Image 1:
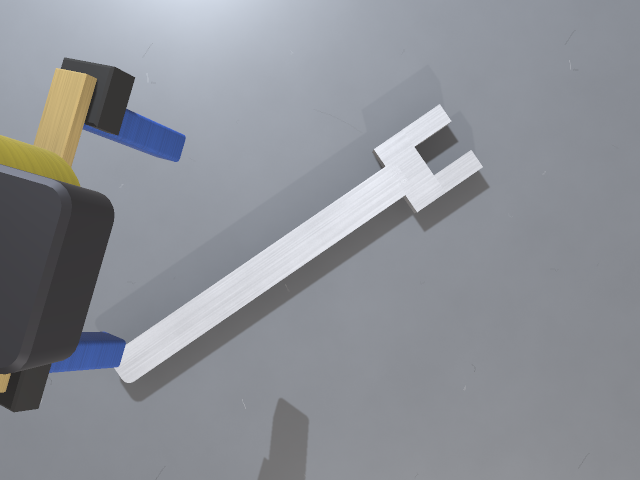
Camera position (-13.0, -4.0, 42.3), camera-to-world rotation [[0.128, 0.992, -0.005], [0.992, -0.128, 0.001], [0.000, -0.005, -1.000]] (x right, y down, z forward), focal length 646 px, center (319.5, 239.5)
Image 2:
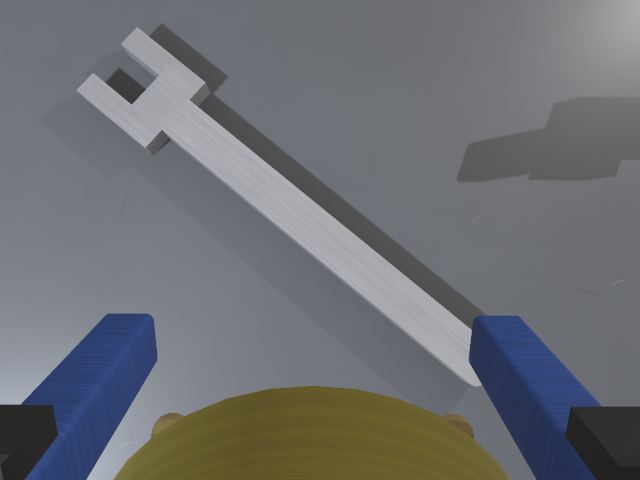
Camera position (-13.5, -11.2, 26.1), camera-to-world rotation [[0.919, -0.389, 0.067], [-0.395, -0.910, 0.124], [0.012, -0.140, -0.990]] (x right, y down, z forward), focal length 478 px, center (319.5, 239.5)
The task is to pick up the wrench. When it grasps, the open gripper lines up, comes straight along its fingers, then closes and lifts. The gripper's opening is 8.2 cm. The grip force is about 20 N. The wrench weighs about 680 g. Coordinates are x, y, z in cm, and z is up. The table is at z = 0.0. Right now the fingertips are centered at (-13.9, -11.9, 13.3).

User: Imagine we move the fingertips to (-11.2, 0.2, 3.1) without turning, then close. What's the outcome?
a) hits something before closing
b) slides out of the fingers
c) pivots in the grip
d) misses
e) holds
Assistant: d

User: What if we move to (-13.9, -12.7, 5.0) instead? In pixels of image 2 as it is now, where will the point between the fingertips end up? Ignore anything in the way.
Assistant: (321, 343)

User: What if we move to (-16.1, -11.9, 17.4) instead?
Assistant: (194, 404)

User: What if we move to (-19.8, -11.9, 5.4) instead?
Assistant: (183, 383)

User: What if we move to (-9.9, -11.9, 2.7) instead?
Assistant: (389, 291)

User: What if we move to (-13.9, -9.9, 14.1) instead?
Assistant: (282, 264)

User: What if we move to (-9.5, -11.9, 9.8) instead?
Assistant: (431, 279)

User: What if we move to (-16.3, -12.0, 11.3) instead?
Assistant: (240, 368)

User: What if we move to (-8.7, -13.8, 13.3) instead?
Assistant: (521, 326)
